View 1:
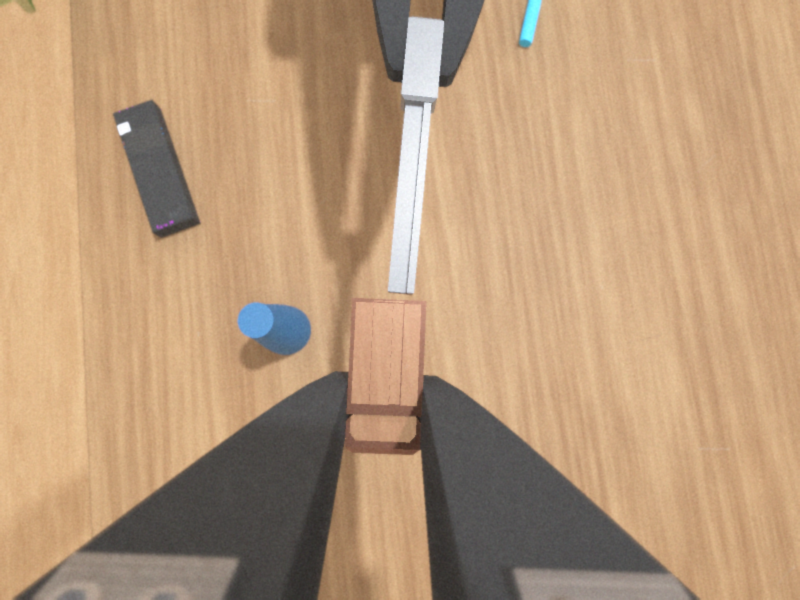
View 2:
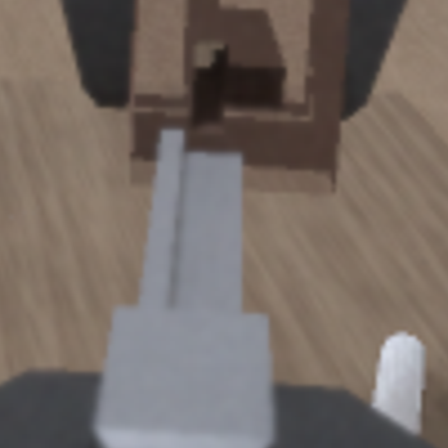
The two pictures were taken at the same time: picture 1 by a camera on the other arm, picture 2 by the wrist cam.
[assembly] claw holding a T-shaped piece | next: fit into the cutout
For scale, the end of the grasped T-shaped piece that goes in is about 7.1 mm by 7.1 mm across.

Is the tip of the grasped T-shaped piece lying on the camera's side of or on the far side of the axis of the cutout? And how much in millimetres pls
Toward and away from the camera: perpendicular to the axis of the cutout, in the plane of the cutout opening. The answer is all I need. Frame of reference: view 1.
6.9 mm to the far side
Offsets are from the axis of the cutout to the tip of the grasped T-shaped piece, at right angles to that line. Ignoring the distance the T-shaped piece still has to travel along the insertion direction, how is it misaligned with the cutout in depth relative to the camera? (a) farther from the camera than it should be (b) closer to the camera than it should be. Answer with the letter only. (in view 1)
a
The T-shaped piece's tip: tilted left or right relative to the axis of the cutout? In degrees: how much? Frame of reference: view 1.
2.8 degrees left
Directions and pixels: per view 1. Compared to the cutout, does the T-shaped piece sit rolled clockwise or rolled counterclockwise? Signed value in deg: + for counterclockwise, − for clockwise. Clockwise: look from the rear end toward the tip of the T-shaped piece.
0.0
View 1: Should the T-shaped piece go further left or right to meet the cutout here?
left
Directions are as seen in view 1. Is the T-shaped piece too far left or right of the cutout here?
right
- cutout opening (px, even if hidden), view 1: (389, 301)
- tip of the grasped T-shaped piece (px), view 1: (400, 293)
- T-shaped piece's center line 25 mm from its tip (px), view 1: (408, 205)
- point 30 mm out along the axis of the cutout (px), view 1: (394, 190)
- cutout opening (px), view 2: (239, 89)
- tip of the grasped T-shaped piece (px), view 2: (200, 170)
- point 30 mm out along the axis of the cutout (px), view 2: (258, 177)
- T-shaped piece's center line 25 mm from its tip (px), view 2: (195, 252)
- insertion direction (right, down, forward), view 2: [-0.04, -0.20, 0.98]
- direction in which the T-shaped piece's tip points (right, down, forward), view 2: [0.01, -0.20, 0.98]
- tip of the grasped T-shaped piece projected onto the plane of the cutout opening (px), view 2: (199, 162)
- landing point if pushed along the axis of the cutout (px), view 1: (400, 303)
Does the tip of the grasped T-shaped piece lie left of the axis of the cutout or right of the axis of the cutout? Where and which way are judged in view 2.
left
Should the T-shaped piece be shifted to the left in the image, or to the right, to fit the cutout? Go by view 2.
It should be shifted to the right.
